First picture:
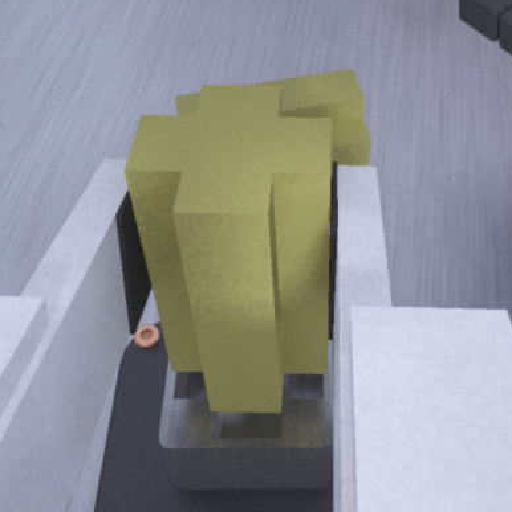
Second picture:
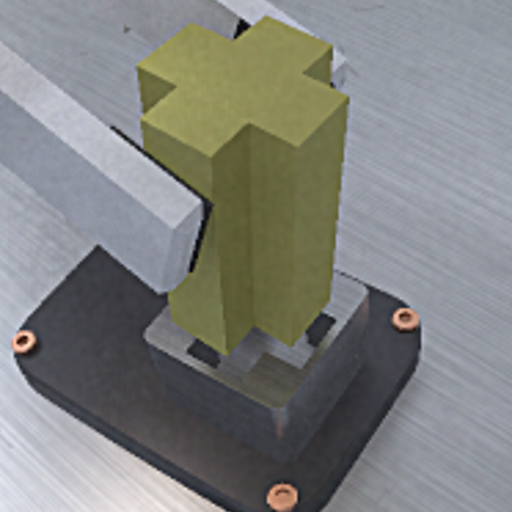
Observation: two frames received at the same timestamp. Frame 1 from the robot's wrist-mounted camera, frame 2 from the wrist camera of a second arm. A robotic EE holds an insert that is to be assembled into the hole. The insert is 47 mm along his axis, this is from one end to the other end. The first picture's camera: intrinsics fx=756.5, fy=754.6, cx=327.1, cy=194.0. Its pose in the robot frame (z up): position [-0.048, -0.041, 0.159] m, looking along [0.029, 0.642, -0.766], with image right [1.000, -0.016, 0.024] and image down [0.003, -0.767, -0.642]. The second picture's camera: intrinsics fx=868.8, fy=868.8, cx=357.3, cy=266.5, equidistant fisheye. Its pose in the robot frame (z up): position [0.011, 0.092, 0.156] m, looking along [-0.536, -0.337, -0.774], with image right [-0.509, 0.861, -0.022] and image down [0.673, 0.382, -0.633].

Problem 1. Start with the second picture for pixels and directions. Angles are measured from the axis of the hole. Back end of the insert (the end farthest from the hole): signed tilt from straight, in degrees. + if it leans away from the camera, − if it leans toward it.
-3.7°
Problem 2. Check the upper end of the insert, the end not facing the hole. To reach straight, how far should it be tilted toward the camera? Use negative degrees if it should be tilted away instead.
-3.7°
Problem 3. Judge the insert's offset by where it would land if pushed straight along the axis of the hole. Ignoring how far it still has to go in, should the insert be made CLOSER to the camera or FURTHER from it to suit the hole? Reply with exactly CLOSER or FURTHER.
FURTHER
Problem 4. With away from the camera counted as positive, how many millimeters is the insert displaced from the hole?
-0.6 mm
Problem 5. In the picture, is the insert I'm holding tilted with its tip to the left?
Yes
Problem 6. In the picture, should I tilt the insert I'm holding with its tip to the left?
No
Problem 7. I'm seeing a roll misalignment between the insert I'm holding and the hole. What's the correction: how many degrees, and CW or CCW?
1.9° CCW
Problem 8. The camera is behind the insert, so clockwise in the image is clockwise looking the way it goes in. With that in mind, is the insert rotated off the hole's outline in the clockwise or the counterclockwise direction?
It's rotated off in the clockwise direction.
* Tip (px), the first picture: (252, 344)
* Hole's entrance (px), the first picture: (250, 367)
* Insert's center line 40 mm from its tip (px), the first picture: (235, 181)
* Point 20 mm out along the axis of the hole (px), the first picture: (243, 312)
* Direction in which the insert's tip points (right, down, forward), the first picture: [-0.01, 0.72, 0.69]
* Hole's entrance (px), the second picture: (255, 312)
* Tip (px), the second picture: (247, 285)
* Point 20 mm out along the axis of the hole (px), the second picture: (242, 240)
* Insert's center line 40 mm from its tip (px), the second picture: (241, 117)
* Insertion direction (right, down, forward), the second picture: [0.02, 0.63, 0.77]
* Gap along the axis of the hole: 8.9 mm
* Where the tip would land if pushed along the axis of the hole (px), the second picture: (253, 316)
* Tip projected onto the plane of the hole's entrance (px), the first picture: (255, 367)
